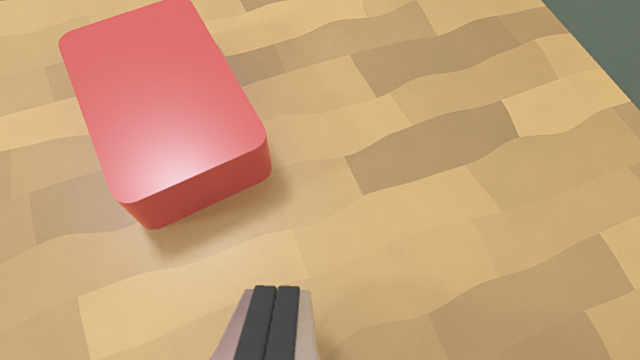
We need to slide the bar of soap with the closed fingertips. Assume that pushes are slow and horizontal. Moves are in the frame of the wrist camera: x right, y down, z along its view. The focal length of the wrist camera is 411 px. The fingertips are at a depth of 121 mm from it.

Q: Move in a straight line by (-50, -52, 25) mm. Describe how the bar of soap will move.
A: It slides, and turns clockwise by about 20° (seen from above).

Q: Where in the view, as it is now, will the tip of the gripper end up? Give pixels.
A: (142, 153)

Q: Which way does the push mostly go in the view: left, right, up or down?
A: up

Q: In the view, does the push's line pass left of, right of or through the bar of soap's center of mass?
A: Left of it
